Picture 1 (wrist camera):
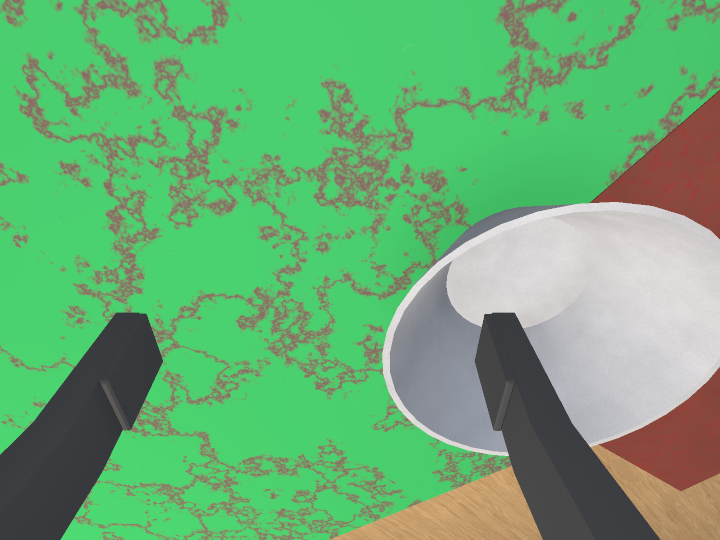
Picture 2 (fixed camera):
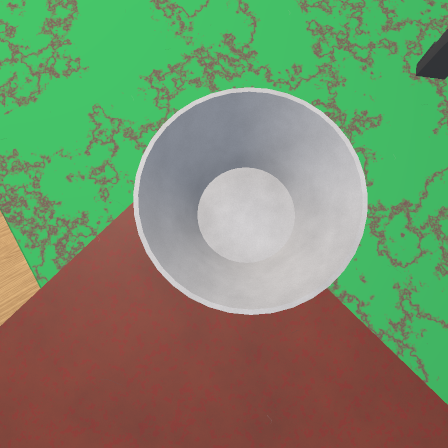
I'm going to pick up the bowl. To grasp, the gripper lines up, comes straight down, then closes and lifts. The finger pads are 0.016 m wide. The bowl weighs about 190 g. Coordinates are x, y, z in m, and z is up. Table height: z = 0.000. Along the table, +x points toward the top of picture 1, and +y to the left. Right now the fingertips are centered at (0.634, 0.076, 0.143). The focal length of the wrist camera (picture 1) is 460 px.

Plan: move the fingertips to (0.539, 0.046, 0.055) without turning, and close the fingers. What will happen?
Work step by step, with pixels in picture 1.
Open fingertips: (326, 350) and (474, 351)
Their height above the table: 0.055 m
Way in: clear.
The fingers overlap it by 0.013 m from their tips.
Width at the pads: 0.012 m
Once gripped, the pads press on it about 15° from head-on.
Weight: about 190 g
Center of mass: (530, 305), 0.077 m horizontally from the middle of where it's gripped
That's more twist than the pads can resist.
Answer: It swings in the fingers, since they grip too far from its center of mass.

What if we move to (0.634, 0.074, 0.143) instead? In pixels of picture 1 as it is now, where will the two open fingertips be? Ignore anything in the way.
(164, 337) and (487, 337)

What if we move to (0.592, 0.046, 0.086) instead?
(315, 312) and (510, 313)

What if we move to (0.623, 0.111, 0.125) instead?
(68, 320) and (337, 321)

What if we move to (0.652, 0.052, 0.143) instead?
(250, 277) and (607, 277)

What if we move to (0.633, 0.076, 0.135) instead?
(168, 320) and (471, 320)

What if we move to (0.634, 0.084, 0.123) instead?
(153, 285) and (434, 285)
